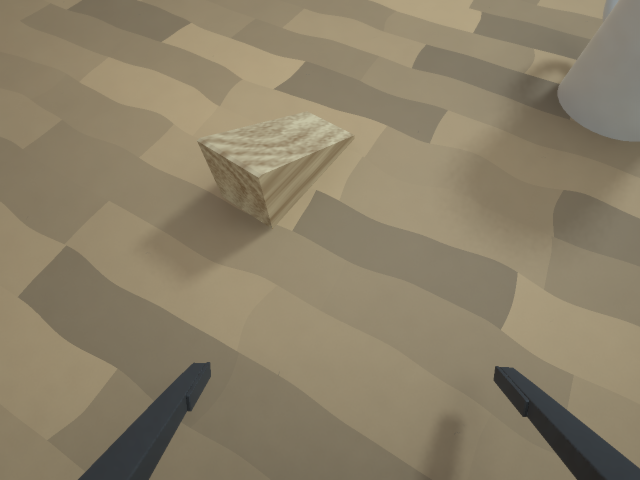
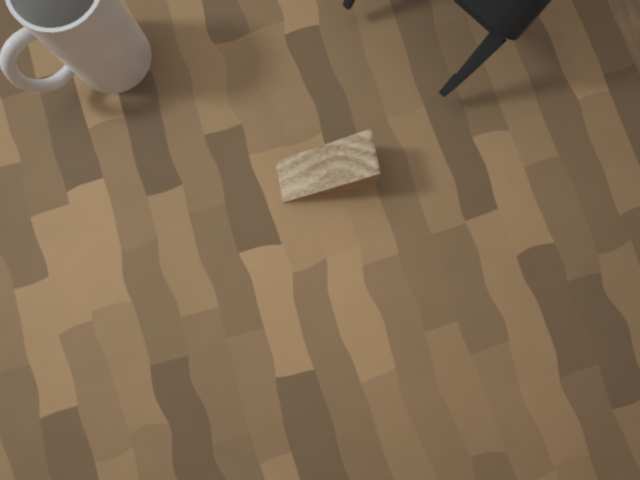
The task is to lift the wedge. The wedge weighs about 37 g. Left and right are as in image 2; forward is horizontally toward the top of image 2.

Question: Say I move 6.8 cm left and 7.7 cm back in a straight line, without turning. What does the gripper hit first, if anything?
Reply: The wedge
